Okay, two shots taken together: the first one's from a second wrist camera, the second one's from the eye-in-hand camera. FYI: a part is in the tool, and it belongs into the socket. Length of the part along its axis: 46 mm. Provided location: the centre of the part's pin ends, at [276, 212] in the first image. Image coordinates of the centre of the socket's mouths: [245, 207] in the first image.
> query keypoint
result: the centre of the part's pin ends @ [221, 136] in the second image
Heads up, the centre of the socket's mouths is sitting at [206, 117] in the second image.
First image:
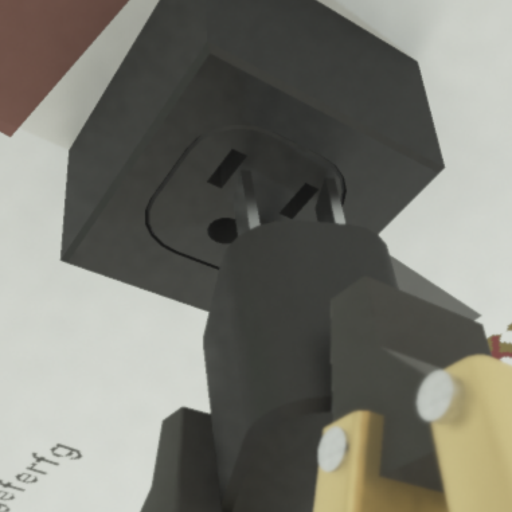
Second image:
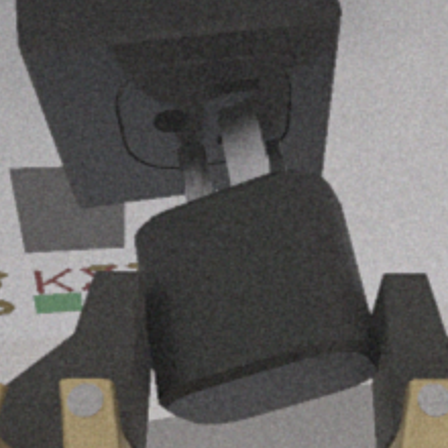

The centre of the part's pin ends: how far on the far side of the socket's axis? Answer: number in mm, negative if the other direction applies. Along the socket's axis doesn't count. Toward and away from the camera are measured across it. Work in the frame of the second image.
+4

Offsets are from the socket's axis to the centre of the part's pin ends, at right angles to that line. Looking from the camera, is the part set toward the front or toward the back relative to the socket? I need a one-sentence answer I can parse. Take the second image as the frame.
It is set toward the back.

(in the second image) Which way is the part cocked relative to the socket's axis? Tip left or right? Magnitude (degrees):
left, 1°

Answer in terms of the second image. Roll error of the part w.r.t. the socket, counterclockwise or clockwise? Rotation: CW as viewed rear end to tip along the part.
counterclockwise

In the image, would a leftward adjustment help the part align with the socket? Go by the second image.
Yes

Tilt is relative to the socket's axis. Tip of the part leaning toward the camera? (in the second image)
Yes

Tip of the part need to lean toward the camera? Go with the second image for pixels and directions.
No

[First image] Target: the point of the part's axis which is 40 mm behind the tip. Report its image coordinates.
[317, 435]

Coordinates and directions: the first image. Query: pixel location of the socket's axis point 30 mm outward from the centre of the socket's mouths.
[257, 366]

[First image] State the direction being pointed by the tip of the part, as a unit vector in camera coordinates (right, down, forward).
[-0.18, -0.83, 0.54]

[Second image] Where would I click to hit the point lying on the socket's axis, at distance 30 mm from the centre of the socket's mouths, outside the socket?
[234, 273]

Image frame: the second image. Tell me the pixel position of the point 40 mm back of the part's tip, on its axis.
[266, 353]

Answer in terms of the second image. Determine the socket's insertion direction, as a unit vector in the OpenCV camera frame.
[-0.19, -0.88, 0.43]

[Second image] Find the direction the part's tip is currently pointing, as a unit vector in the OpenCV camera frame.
[-0.21, -0.91, 0.37]

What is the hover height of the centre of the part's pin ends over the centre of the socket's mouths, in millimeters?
1 mm

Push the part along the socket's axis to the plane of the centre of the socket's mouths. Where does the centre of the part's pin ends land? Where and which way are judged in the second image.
[220, 131]

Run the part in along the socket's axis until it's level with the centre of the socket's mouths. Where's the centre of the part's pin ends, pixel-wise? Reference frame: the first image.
[275, 207]
